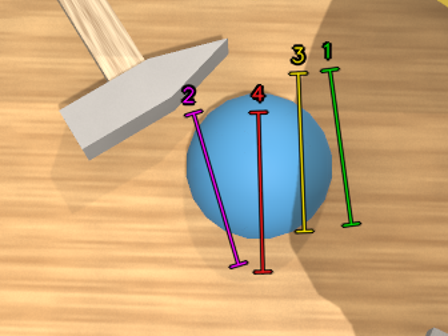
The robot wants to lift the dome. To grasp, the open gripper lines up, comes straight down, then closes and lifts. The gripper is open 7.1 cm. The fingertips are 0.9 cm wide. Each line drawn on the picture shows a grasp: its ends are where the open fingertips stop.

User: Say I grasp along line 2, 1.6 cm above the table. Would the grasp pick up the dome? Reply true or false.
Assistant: false
